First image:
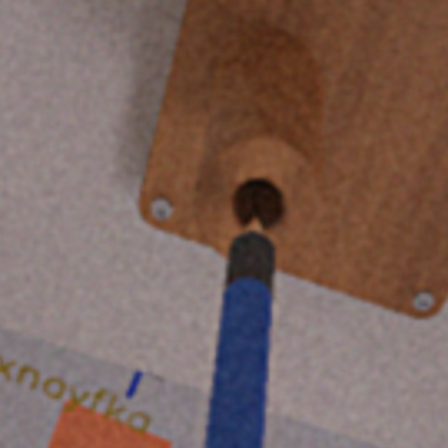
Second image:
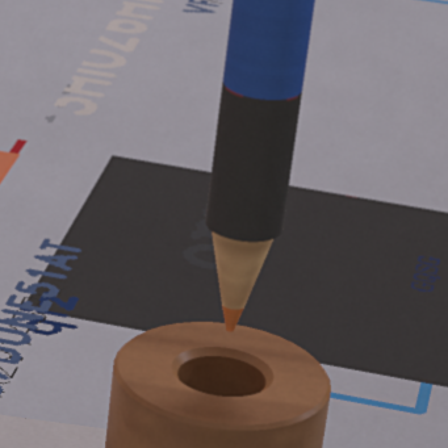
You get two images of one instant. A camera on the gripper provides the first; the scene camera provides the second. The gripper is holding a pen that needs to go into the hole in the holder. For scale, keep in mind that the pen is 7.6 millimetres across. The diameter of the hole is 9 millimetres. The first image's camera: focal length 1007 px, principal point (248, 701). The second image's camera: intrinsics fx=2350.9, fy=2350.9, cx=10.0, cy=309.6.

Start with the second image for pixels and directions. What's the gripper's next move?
It's lined up and straight, so guide it straight in.
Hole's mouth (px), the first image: (257, 206)
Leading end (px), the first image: (255, 220)
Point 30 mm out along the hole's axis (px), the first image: (249, 296)
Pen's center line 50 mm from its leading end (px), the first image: (239, 391)
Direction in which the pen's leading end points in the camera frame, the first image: [0.05, -0.77, 0.63]
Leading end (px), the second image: (229, 330)
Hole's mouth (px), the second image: (222, 371)
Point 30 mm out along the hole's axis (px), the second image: (257, 96)
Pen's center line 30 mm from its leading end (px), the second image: (267, 49)
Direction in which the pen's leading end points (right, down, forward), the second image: [-0.07, 0.89, 0.46]
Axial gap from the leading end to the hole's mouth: 5 mm
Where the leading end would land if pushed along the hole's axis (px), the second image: (224, 372)
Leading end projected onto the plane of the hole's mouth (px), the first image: (256, 207)

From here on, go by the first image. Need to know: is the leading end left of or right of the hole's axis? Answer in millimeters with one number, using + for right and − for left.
0
